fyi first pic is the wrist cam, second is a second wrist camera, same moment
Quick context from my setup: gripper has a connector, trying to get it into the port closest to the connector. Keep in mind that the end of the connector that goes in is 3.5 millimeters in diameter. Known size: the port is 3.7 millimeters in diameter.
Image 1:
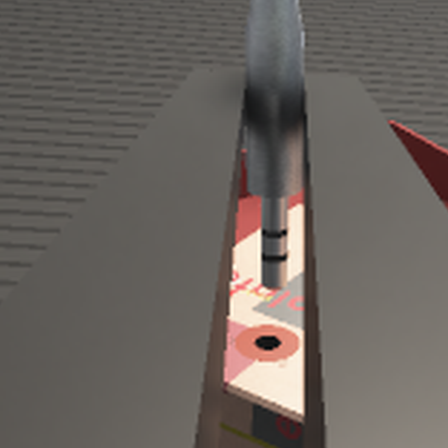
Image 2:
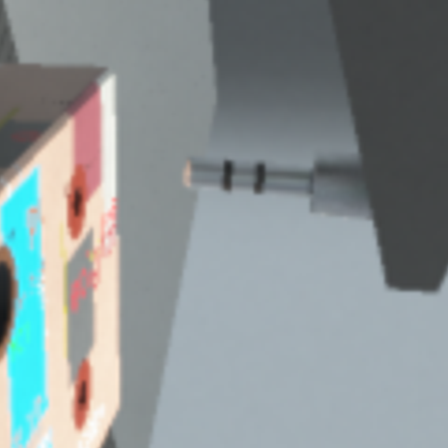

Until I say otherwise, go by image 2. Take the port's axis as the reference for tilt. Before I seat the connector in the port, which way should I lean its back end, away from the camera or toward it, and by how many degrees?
Toward the camera, by 5 degrees.

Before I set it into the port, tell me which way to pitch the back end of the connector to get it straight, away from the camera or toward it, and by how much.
Toward the camera by 5°

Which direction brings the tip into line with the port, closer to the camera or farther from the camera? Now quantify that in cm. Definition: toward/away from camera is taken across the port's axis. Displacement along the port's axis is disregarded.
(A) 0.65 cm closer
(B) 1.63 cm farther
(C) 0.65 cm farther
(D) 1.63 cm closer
C

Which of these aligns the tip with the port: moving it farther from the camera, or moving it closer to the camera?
Farther

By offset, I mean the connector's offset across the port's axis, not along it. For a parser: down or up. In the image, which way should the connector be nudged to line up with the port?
down

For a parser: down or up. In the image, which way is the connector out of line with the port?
up
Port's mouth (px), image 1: (267, 343)
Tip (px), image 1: (274, 286)
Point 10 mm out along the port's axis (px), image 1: (270, 282)
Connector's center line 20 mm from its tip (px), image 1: (274, 143)
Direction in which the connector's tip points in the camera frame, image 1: [-0.04, 0.95, 0.31]
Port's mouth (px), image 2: (77, 202)
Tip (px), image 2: (186, 172)
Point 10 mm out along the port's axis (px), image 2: (159, 207)
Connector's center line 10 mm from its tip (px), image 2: (276, 179)
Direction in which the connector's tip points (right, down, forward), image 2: [-0.98, -0.09, 0.16]
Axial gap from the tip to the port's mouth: 1.40 cm
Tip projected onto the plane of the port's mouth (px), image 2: (65, 165)
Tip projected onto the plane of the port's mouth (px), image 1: (270, 375)
